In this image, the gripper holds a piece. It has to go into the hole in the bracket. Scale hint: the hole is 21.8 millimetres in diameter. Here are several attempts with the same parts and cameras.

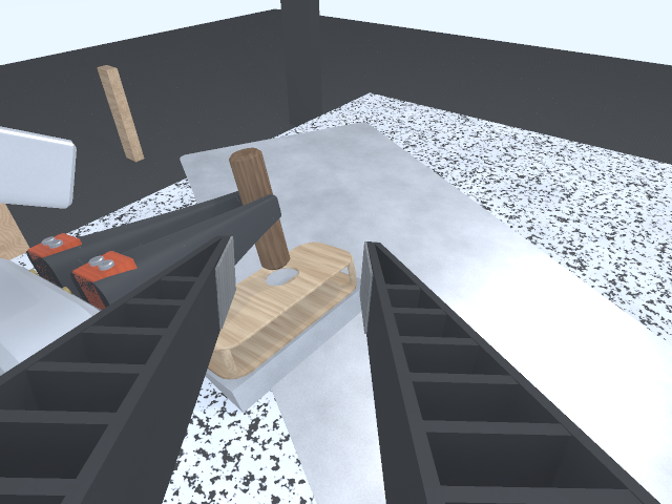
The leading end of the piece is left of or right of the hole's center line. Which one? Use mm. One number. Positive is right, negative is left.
-1
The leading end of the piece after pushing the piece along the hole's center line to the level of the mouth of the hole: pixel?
x=279, y=276
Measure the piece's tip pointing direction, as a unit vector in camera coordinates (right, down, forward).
[0.18, 0.85, 0.49]

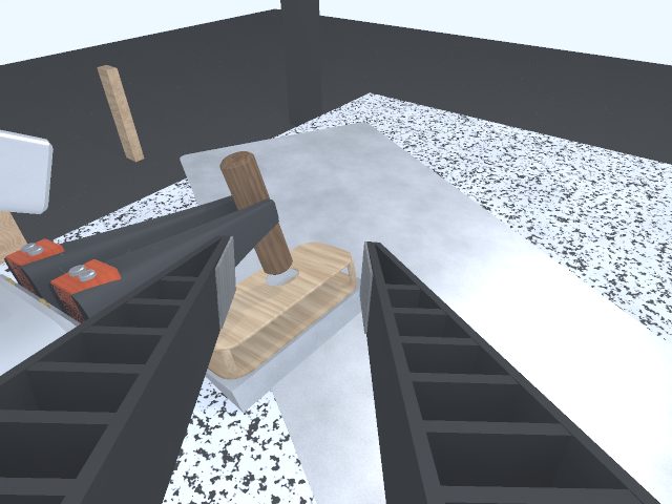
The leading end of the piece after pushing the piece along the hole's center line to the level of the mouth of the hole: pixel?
x=283, y=283
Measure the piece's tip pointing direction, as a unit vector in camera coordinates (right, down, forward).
[0.23, 0.80, 0.56]

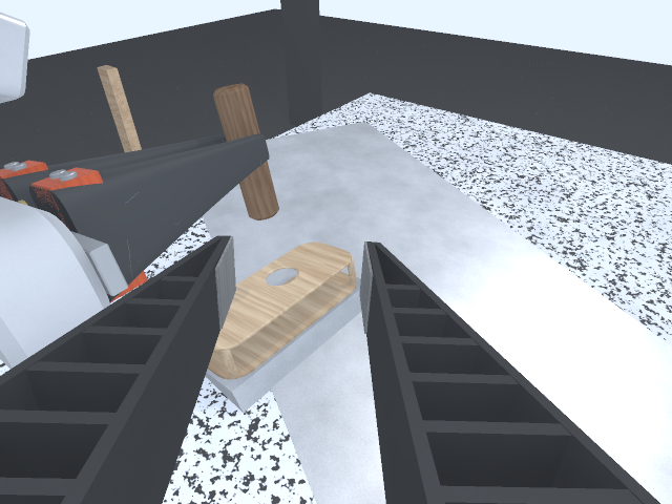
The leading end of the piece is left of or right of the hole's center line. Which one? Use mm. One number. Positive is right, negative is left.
0
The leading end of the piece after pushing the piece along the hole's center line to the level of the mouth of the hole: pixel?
x=281, y=275
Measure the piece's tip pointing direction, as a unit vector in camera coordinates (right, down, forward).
[0.17, 0.86, 0.49]
